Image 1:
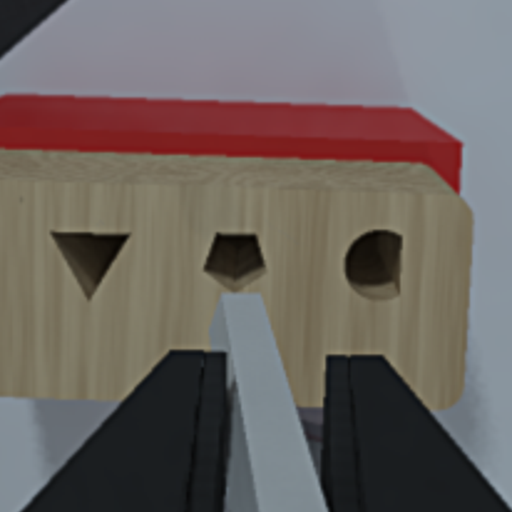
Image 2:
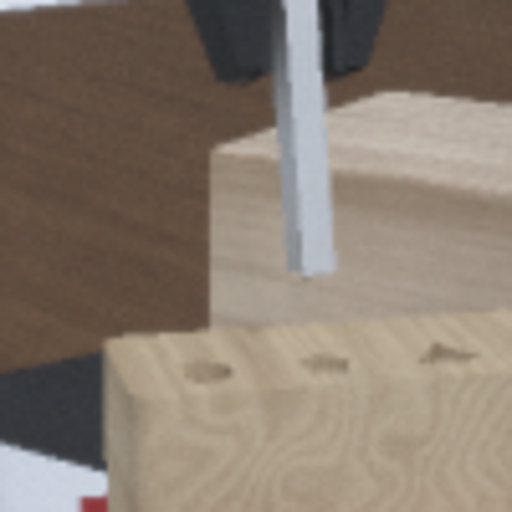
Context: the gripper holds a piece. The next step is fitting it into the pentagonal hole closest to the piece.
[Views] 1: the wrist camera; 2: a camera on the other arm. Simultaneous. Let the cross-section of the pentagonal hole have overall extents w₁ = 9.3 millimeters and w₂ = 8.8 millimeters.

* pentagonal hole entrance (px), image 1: (235, 260)
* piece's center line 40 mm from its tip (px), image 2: (296, 27)
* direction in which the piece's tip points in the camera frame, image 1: [-0.10, -0.12, 0.99]
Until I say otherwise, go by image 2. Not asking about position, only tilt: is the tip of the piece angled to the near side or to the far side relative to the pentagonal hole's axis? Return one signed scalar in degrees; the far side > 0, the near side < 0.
1
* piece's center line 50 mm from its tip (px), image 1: (278, 495)
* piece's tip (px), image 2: (313, 272)
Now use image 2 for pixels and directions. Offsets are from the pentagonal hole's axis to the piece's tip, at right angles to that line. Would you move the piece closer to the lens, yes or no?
Yes
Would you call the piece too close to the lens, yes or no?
No
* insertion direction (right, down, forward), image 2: [0.01, 0.94, 0.34]
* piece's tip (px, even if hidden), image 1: (240, 318)
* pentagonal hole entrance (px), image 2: (324, 363)
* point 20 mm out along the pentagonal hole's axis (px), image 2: (327, 245)
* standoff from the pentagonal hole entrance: 14.5 mm
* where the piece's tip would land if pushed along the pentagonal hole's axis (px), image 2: (311, 356)
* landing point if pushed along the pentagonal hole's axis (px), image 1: (242, 288)
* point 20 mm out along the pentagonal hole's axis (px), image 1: (231, 299)
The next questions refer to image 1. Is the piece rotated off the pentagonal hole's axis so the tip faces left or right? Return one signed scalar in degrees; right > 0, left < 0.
-5
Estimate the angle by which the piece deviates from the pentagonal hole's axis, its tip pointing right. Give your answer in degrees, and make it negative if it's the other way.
-5
